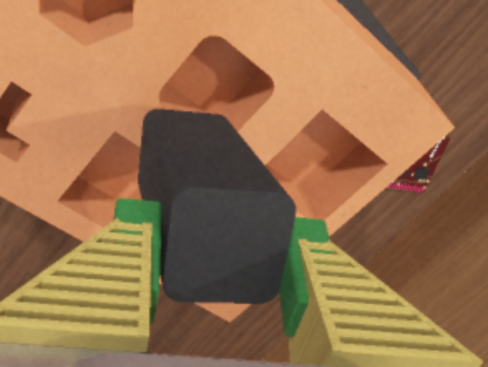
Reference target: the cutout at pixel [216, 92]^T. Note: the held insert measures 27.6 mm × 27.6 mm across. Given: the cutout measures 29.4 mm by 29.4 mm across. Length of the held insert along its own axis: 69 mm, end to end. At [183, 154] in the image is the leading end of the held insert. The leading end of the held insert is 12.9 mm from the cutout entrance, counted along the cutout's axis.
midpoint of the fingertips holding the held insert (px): [219, 227]
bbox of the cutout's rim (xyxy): [151, 28, 281, 149]
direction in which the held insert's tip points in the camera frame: [-0.19, -0.44, 0.88]
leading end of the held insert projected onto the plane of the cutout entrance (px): [181, 134]
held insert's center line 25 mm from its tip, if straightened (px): [188, 199]
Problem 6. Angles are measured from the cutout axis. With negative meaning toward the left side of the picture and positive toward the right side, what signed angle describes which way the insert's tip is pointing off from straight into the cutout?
-7°
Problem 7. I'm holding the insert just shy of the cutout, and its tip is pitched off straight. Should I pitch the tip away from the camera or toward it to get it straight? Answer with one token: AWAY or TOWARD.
TOWARD
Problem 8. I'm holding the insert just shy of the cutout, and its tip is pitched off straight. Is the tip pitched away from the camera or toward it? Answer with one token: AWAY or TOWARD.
AWAY
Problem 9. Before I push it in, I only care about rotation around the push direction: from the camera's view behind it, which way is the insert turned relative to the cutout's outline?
Counterclockwise
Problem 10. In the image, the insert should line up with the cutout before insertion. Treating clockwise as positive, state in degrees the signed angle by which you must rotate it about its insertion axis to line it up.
+31°
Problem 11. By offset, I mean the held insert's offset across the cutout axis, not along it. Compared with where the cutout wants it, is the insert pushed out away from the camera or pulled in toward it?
Pushed out
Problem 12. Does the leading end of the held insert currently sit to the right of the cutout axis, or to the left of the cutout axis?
left
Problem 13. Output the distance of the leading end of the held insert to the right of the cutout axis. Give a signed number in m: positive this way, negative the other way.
-0.0131
